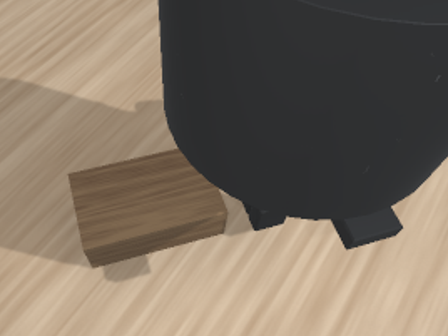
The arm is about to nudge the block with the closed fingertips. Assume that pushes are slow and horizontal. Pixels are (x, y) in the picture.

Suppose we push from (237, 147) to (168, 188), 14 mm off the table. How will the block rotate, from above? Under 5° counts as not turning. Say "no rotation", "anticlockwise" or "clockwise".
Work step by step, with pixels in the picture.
In the picture, it goes mostly left.
The center of mass is at (147, 204).
The push's line passes through the center of mass.
Pushing left, through the center of mass, slides it with almost no turn.
Answer: no rotation
